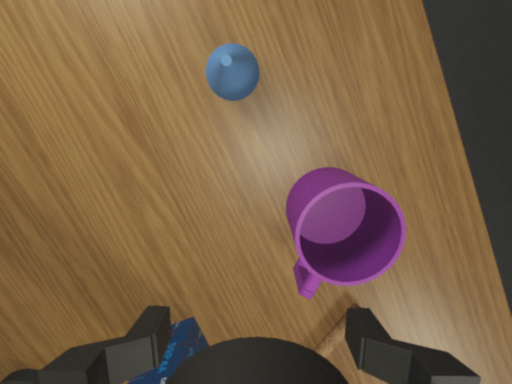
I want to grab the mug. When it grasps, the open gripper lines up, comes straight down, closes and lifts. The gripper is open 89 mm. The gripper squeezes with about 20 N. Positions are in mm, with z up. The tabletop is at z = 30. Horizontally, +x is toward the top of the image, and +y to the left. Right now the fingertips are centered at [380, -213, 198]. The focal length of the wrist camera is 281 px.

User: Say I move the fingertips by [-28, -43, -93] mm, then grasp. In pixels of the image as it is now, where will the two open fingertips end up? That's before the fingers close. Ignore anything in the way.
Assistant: [256, 275] and [361, 276]

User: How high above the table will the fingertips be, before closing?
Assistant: 74 mm

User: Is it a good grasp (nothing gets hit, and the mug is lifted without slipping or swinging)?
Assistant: No
